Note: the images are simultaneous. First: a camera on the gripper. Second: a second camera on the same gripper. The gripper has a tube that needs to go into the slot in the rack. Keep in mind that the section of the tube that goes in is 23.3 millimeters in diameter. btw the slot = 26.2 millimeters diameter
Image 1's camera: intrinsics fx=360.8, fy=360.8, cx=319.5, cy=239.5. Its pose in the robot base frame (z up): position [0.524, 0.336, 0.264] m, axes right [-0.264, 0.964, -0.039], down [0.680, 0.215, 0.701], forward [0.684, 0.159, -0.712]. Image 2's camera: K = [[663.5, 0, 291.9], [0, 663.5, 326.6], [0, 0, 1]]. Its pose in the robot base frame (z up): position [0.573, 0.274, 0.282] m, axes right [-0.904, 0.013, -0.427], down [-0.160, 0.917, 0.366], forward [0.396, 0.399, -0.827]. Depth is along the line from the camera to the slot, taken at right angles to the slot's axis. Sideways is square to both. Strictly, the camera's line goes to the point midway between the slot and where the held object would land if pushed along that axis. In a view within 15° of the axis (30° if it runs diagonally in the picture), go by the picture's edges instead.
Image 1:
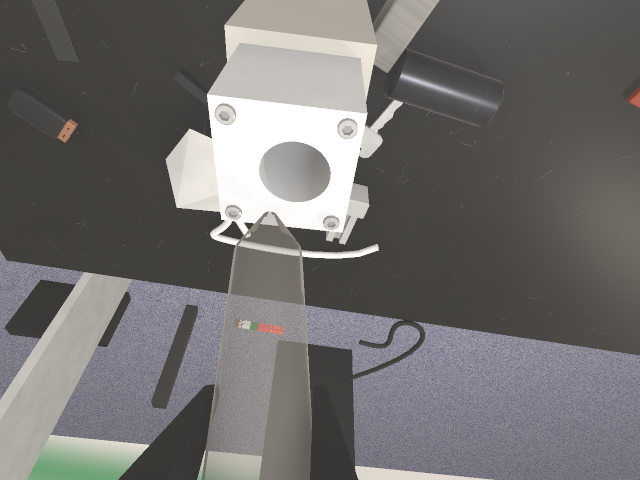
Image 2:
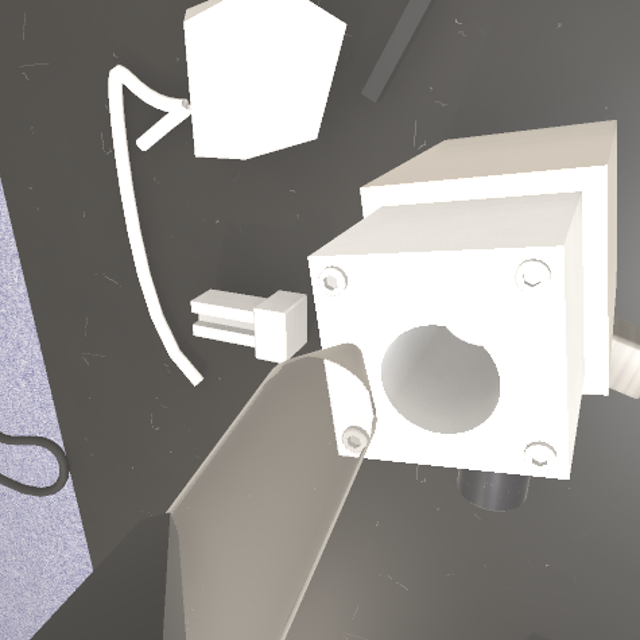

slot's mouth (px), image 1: x=294, y=173
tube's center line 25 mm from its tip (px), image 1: x=268, y=263
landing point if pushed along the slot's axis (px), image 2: x=358, y=344
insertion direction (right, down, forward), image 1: [0.04, -0.70, 0.71]
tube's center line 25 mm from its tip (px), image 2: x=311, y=420

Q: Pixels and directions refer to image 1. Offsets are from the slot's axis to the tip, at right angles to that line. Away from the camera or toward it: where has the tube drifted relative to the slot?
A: Away from it

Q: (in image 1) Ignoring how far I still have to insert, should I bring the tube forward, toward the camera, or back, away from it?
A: I should bring it forward.
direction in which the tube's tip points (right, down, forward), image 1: [-0.08, -0.67, 0.74]
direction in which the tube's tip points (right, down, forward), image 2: [0.36, -0.47, 0.81]
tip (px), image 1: x=269, y=217

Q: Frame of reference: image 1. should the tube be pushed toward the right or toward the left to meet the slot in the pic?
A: toward the right

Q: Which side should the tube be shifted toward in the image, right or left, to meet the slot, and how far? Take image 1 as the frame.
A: Right, 6 mm
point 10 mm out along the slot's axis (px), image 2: x=426, y=402
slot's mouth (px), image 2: x=438, y=381
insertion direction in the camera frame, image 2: [0.43, -0.37, 0.83]
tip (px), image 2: x=349, y=354
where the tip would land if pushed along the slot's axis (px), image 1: x=271, y=208

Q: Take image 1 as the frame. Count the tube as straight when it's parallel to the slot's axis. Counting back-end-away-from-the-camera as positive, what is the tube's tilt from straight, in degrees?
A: -3.7 degrees
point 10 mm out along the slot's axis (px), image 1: x=292, y=190
